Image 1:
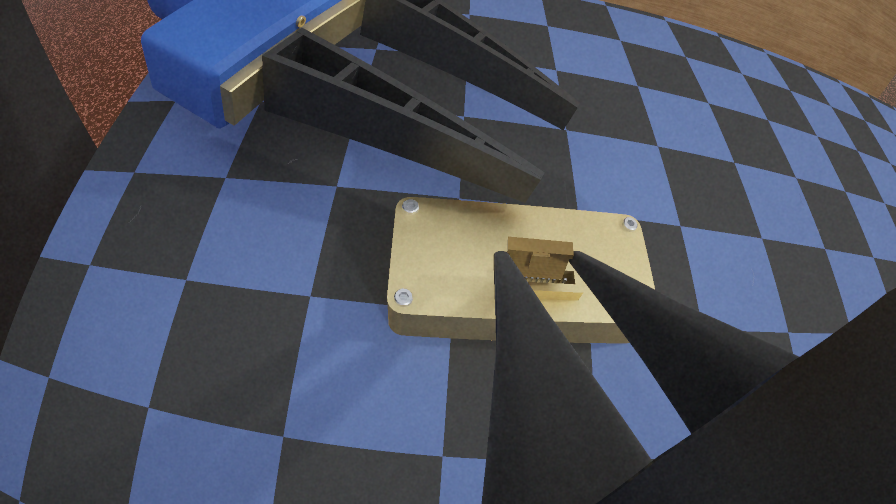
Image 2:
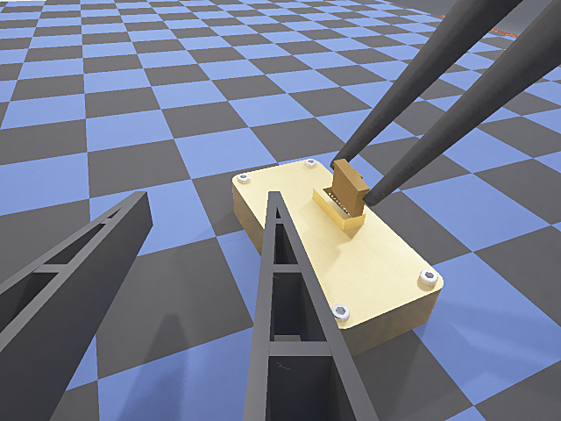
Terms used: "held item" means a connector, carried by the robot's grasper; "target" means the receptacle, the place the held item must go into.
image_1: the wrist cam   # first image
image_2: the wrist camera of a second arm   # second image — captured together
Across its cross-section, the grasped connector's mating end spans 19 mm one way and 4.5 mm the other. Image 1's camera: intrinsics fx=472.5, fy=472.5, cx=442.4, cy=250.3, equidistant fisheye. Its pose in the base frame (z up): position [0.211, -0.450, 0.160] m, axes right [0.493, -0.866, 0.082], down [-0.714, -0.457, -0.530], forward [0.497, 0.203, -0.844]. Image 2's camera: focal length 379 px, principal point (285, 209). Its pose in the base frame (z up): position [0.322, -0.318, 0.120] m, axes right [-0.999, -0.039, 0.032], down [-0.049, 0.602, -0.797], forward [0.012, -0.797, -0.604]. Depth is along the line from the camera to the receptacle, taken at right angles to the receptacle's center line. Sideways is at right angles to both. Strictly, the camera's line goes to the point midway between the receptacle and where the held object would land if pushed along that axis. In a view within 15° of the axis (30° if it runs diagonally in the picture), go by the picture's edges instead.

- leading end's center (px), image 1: (533, 272)
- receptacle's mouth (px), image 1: (547, 276)
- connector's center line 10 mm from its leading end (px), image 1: (538, 254)
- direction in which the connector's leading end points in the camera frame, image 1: [0.00, 0.58, 0.82]
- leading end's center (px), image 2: (346, 202)
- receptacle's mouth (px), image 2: (338, 199)
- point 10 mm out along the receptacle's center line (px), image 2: (341, 180)
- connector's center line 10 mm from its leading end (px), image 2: (349, 183)
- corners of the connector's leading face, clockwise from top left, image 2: (331, 189), (340, 187), (362, 216), (352, 218)
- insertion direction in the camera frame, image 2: [-0.03, 0.80, 0.60]
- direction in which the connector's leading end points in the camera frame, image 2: [-0.02, 0.73, 0.68]
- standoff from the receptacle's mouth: 2.1 mm
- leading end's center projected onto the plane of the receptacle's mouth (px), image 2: (345, 206)
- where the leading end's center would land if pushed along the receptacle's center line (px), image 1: (531, 275)
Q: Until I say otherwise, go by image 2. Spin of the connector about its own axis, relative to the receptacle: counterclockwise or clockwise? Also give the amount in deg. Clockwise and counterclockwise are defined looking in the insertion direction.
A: 5° clockwise
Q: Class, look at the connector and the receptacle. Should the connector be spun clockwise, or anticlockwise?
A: anticlockwise
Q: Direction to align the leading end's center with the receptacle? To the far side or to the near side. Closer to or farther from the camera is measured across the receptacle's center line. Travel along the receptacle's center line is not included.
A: far side
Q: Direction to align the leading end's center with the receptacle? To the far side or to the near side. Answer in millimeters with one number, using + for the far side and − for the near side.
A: 4.4
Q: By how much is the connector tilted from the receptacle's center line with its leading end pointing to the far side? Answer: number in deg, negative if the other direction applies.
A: 6
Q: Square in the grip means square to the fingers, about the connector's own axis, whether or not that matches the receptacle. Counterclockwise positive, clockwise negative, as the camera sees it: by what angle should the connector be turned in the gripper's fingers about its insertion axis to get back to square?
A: 6°
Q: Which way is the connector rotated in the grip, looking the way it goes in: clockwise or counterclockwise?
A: clockwise
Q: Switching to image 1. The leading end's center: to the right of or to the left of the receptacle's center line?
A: left
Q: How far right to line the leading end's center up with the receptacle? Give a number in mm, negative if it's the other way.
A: 4.8
